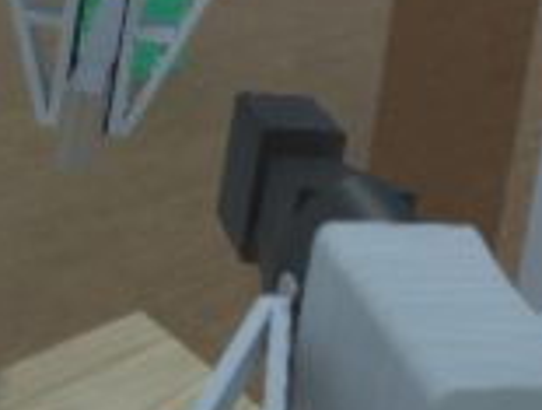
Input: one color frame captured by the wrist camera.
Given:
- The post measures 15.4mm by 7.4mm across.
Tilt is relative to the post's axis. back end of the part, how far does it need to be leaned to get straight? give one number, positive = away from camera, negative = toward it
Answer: +6.7°
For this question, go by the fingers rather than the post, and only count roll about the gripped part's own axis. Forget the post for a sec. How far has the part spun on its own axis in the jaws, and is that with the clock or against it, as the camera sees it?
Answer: 6.9 degrees with the clock
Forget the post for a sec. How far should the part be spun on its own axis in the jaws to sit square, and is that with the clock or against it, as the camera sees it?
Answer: 6.9 degrees against the clock
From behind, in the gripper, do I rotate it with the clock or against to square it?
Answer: against
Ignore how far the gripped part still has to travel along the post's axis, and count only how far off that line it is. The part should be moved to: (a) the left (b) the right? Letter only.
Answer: a
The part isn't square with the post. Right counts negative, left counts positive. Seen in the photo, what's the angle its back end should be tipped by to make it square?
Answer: 13.5°
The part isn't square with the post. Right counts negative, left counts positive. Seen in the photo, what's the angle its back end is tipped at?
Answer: -13.5°
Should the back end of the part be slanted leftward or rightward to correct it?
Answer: It should be slanted leftward.
